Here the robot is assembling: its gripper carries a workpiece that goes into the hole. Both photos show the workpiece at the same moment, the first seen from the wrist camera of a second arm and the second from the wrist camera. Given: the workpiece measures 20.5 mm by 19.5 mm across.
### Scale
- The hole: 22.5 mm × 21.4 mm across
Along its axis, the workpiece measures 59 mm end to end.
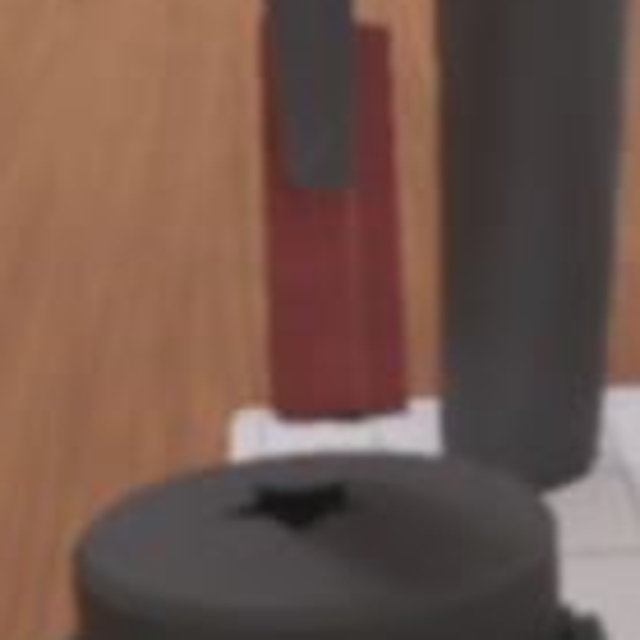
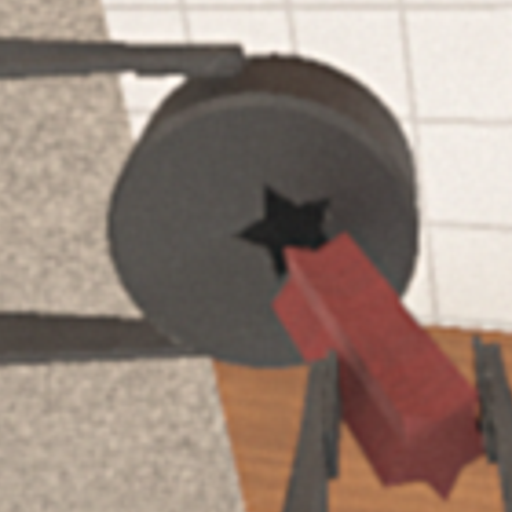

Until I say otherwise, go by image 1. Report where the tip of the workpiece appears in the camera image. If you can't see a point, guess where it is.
(334,419)
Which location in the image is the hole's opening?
(299,502)
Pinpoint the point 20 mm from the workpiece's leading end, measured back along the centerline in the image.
(329,283)
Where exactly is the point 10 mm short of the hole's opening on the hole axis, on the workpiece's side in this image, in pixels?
(295,434)
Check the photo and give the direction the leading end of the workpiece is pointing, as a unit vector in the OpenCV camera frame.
[0.04, 0.98, -0.18]
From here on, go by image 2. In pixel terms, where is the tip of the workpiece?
(319,277)
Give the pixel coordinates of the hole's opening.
(290,232)
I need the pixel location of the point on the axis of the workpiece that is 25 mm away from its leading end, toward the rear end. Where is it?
(363,339)
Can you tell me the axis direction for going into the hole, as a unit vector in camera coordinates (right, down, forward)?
[-0.06, -0.40, 0.92]
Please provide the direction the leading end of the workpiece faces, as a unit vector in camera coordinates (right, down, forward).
[-0.43, -0.35, 0.83]
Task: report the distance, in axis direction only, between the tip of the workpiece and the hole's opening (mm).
10 mm
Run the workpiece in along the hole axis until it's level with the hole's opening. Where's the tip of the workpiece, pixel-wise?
(321,253)
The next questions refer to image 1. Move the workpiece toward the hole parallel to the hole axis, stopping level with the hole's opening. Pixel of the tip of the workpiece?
(339,487)
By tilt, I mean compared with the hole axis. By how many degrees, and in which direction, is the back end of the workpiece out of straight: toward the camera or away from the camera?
22°, away from the camera
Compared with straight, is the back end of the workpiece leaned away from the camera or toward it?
Away from the camera
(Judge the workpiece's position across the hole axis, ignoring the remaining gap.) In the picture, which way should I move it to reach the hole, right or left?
left
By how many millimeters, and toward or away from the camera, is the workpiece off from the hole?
6 mm away from the camera.
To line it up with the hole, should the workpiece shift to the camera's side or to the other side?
the camera's side
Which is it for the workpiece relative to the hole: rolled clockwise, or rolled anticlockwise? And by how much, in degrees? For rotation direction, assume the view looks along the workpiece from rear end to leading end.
anticlockwise, 16°
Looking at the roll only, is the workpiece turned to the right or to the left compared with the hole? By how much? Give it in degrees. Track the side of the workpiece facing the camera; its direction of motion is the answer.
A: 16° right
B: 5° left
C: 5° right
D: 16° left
A
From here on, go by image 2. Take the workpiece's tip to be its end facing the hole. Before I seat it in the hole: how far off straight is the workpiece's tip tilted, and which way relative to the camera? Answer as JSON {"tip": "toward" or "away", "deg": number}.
{"tip": "away", "deg": 5}
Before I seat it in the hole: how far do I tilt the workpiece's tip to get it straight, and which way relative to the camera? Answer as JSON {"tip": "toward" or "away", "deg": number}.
{"tip": "toward", "deg": 5}
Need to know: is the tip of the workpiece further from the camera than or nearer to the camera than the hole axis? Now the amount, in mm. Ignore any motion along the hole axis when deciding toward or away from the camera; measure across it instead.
further, 4 mm
